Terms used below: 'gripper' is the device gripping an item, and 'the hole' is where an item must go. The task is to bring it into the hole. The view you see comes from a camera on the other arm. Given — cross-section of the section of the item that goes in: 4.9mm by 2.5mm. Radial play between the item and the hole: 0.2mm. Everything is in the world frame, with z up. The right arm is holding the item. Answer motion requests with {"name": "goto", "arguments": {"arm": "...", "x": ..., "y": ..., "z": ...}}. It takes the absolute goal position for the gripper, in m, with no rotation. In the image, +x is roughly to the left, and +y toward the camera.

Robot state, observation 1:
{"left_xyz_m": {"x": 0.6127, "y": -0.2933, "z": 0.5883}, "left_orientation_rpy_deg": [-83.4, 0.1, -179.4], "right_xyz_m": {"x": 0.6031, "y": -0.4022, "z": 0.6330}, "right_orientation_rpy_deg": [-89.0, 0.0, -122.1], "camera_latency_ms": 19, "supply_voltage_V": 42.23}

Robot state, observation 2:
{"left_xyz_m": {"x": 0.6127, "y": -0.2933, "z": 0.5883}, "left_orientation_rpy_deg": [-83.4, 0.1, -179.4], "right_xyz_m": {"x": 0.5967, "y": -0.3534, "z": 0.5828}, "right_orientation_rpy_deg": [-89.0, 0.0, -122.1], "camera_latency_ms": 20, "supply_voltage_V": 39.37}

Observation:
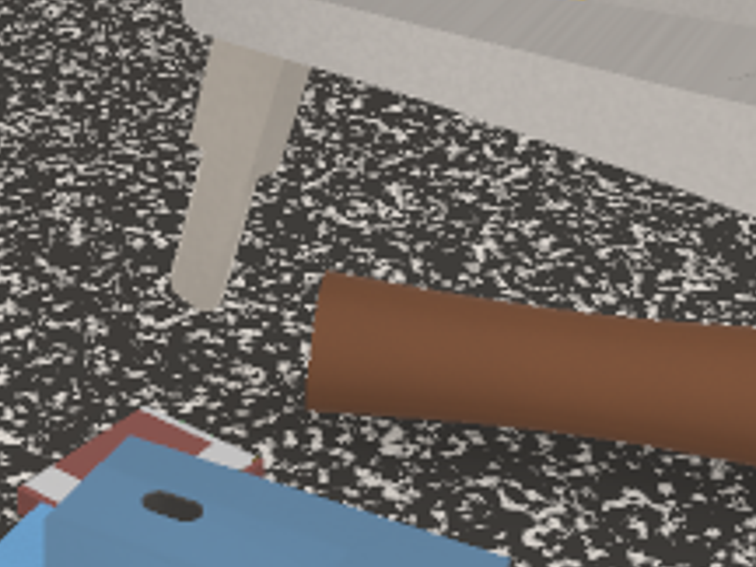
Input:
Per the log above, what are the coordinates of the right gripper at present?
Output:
{"x": 0.5967, "y": -0.3534, "z": 0.5828}

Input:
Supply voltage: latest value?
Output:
39.37 V

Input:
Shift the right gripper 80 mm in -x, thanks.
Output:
{"name": "goto", "arguments": {"arm": "right", "x": 0.5167, "y": -0.3534, "z": 0.5828}}

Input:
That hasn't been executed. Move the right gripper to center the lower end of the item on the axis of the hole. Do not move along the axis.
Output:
{"name": "goto", "arguments": {"arm": "right", "x": 0.5979, "y": -0.3526, "z": 0.5828}}
